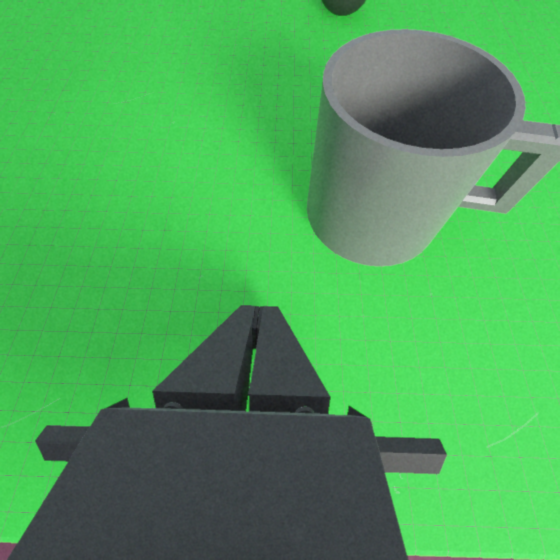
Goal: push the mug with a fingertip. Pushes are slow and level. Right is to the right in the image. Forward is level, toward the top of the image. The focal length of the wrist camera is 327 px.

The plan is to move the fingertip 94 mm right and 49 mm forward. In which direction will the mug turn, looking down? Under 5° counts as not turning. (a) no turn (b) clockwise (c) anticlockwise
c

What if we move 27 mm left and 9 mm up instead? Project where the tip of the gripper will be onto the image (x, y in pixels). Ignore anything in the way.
(199, 308)
